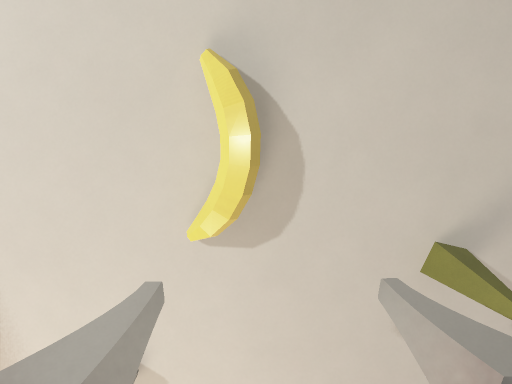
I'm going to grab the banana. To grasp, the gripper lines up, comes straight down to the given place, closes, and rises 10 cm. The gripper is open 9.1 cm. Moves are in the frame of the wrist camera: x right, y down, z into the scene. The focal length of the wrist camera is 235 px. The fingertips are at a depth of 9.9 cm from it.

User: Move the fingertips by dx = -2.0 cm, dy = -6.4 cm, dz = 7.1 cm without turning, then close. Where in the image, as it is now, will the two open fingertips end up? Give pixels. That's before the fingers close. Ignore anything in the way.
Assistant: (175, 160) and (301, 160)

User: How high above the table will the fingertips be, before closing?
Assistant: 0.8 cm

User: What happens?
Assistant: It's held firmly, and lifts cleanly.

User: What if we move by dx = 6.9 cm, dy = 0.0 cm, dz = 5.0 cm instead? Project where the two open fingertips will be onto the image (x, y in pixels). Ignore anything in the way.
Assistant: (303, 258) and (444, 256)

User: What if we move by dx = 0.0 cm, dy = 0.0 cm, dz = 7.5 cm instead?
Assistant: (203, 248) and (326, 246)
